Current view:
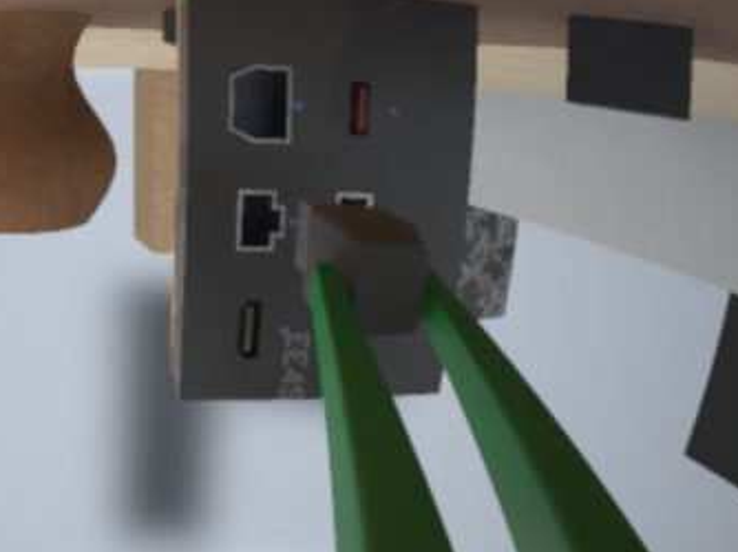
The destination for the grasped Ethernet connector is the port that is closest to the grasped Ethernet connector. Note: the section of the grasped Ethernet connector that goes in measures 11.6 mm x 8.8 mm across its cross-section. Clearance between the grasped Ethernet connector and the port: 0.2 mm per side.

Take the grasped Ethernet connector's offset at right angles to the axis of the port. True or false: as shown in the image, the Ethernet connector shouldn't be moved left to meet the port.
False

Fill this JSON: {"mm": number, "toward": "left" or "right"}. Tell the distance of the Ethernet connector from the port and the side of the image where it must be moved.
{"mm": 3.7, "toward": "left"}

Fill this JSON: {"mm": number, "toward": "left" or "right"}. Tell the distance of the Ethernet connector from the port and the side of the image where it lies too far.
{"mm": 3.7, "toward": "right"}

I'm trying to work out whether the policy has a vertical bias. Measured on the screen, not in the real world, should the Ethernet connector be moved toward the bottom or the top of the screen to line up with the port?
Bottom

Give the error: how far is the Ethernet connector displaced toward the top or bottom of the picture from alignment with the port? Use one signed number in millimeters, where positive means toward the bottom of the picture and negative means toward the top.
-4.8 mm

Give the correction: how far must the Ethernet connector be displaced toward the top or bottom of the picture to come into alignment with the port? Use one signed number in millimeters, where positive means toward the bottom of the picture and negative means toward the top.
+4.8 mm
